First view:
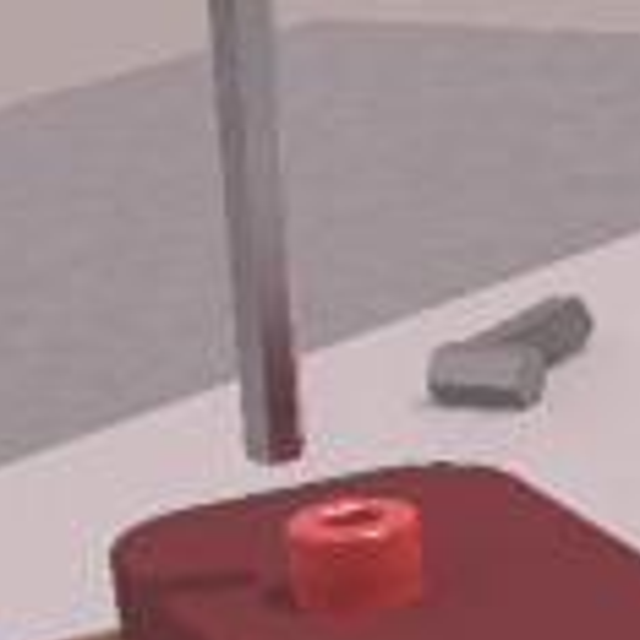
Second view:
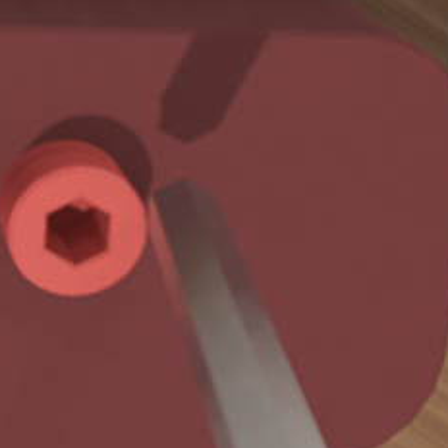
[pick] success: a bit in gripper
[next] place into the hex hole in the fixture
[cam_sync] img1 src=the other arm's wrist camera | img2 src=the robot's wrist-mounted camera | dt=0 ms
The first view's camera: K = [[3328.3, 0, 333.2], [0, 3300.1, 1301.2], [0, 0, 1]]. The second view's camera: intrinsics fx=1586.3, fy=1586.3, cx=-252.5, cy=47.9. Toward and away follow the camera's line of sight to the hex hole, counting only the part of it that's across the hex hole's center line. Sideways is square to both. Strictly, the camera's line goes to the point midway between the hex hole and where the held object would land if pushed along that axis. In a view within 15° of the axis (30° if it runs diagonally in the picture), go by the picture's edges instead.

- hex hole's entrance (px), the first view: [350, 516]
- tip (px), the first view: [276, 454]
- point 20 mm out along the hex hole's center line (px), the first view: [328, 299]
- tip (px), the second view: [181, 209]
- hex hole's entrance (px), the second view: [78, 233]
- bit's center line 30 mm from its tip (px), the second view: [242, 374]
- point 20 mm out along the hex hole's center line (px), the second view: [131, 334]
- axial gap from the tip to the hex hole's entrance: 5.0 mm
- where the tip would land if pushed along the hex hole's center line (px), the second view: [165, 188]
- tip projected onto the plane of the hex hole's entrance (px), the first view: [282, 506]

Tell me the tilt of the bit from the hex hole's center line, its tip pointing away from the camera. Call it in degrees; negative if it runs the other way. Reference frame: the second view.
4

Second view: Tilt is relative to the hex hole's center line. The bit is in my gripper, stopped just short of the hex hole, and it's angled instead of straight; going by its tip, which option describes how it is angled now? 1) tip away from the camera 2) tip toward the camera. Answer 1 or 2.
1

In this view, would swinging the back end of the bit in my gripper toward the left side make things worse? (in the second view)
Yes

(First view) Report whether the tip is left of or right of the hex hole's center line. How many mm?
left, 6.3 mm

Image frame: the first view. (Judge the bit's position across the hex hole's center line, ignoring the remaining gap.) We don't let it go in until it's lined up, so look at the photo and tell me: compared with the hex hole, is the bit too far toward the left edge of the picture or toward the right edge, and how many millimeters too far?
Toward the left edge, 6.3 mm

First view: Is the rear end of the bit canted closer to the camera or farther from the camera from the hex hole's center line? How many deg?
closer, 7 degrees

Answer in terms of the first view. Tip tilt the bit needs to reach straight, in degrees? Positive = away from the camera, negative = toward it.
-7°

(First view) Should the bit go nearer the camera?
Yes
